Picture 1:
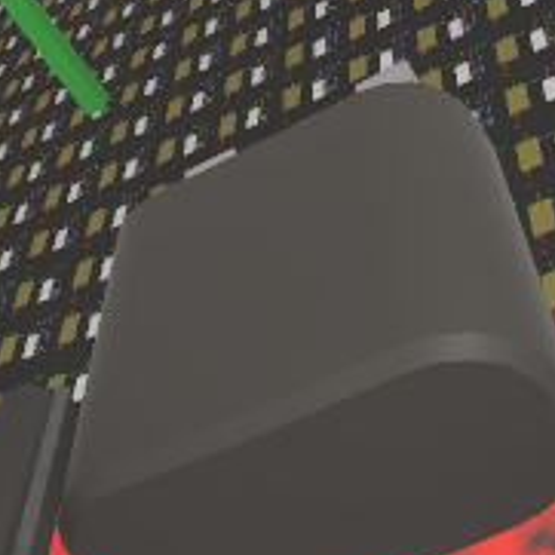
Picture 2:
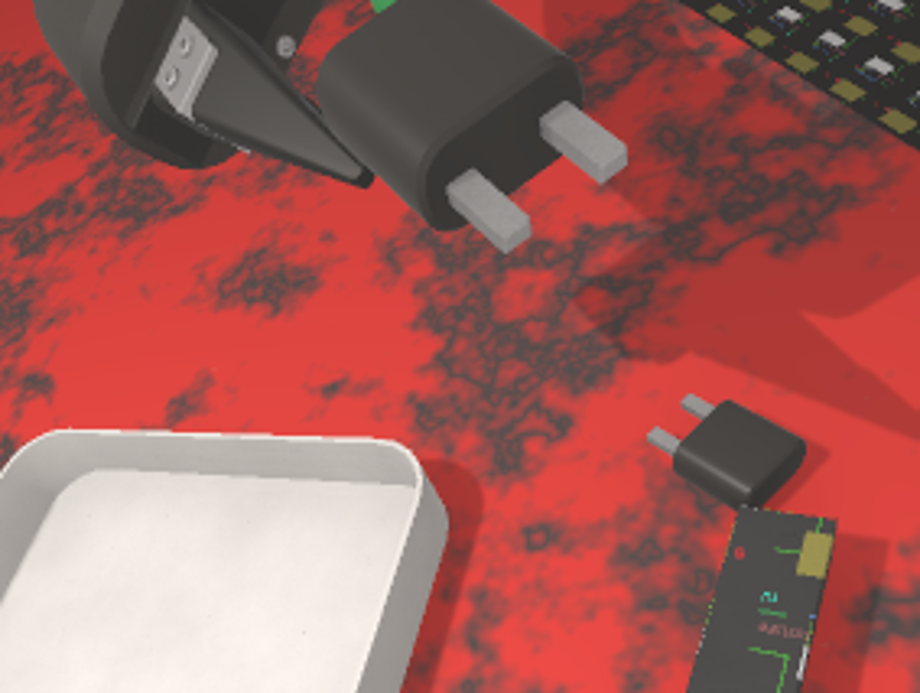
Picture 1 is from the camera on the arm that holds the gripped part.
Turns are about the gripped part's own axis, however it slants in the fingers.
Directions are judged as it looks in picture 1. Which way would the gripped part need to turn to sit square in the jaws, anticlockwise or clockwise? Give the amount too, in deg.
Clockwise, 29°

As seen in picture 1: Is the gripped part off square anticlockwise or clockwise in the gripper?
Anticlockwise

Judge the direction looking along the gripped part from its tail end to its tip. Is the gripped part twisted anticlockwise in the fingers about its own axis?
Yes

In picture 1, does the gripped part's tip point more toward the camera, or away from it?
Away

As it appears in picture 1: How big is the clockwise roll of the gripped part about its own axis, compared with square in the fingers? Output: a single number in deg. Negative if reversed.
-29

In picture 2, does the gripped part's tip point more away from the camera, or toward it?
Toward
